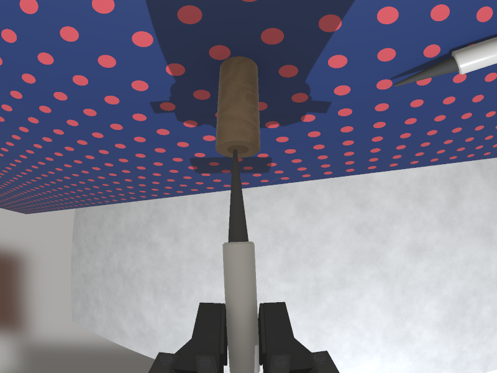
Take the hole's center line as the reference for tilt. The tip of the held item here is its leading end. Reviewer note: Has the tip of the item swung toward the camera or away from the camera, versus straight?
The tip has swung 2.5° toward the camera.
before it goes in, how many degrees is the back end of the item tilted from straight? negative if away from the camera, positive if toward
-2.5°
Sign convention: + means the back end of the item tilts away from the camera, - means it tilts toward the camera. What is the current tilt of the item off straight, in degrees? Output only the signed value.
+2.5
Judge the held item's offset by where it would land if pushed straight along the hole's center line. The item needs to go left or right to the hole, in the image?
Right
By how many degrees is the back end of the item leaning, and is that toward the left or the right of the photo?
2.1°, toward the right.
